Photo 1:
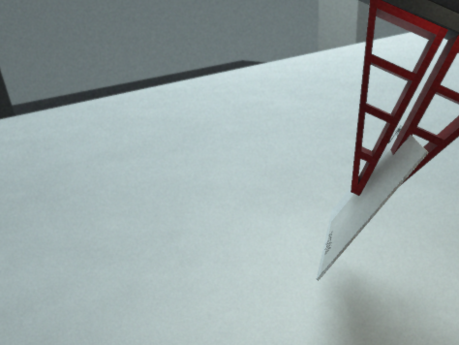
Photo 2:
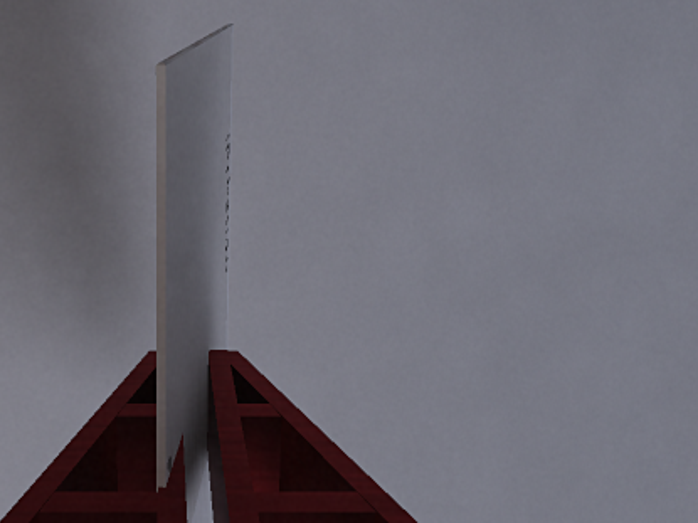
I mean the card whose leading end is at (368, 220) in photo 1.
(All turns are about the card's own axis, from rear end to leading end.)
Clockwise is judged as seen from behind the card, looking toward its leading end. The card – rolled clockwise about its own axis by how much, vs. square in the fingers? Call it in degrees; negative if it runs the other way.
-12

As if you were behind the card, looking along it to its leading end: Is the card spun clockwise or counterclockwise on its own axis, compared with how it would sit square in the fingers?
counterclockwise

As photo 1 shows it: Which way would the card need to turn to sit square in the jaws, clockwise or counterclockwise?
counterclockwise

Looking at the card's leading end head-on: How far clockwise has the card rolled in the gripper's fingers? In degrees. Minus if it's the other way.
+12
